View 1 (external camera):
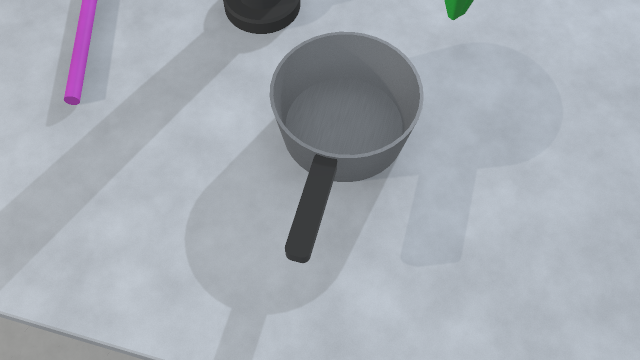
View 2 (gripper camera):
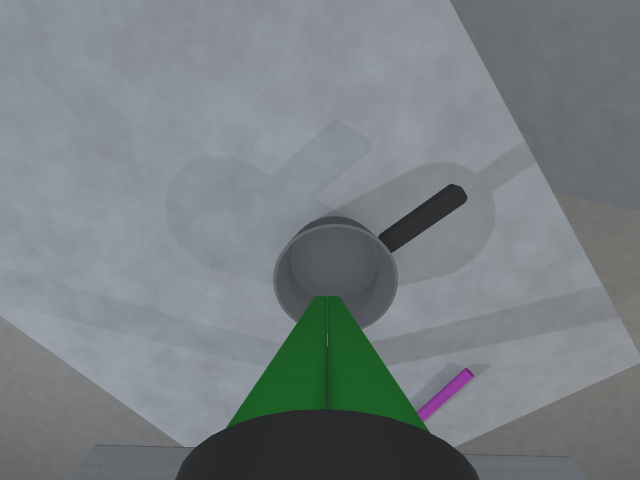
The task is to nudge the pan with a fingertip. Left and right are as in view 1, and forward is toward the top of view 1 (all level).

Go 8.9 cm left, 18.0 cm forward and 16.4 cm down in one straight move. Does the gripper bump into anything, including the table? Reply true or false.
false
